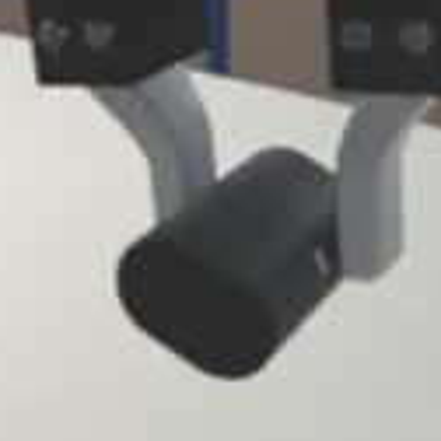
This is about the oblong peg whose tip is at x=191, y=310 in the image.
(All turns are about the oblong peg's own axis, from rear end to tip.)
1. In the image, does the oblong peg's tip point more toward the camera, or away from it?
Toward
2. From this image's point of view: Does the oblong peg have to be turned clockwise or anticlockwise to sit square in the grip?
Anticlockwise
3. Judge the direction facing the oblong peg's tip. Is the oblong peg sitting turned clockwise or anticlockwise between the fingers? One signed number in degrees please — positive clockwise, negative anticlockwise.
31
